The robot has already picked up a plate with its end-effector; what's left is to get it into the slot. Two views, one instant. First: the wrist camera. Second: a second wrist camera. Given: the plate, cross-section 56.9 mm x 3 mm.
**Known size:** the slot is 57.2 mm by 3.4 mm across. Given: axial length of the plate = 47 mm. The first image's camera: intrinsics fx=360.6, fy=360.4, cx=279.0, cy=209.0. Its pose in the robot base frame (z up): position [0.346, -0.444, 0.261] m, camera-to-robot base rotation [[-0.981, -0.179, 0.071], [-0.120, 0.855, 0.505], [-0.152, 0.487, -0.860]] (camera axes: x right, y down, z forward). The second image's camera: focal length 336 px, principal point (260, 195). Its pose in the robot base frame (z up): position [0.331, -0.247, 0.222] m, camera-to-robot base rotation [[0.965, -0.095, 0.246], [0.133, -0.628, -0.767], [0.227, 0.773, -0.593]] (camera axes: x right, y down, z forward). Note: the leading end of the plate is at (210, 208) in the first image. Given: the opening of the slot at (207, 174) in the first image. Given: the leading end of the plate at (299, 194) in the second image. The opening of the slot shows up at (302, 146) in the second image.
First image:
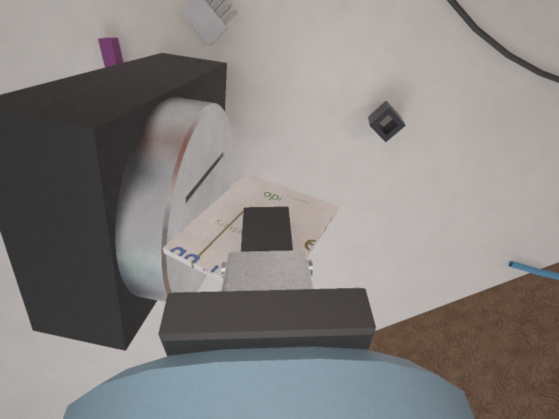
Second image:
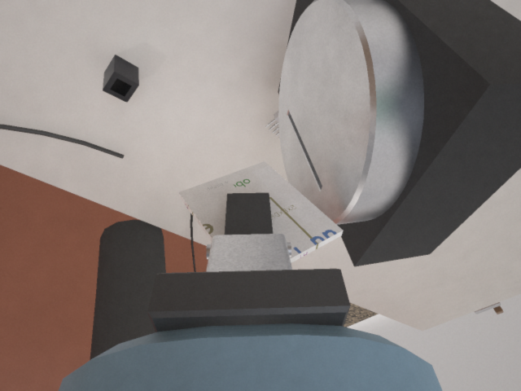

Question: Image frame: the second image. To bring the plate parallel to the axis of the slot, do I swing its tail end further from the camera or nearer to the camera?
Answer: Further
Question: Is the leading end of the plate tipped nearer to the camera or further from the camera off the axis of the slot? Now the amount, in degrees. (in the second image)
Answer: 14 deg further
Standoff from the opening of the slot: 11.6 mm
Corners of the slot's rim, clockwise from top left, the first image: (223, 151), (223, 157), (186, 204), (186, 197)
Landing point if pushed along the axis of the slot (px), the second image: (322, 192)
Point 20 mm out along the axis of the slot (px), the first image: (246, 181)
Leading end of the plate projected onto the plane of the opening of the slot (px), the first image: (184, 203)
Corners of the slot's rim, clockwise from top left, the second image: (288, 110), (321, 186), (319, 190), (287, 115)
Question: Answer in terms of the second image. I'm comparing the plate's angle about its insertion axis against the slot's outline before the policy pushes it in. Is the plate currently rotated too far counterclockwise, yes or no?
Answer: Yes.
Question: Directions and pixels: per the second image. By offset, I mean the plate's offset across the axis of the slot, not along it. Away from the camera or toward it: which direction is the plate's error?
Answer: Toward the camera.
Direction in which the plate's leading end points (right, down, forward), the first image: [-0.87, -0.34, 0.35]
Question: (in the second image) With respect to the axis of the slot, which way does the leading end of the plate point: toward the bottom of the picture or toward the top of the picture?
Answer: Up
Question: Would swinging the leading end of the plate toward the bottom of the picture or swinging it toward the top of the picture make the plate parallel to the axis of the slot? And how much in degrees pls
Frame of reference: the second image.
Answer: 14 deg down
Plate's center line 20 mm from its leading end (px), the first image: (249, 224)
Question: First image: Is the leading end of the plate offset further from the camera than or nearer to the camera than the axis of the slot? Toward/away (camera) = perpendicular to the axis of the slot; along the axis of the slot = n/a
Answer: Nearer
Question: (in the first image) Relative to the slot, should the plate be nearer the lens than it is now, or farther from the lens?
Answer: Farther
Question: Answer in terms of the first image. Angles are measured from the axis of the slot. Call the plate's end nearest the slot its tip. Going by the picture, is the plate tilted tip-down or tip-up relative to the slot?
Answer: tip-up
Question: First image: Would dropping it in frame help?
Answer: No
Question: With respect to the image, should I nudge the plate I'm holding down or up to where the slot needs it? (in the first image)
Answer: up
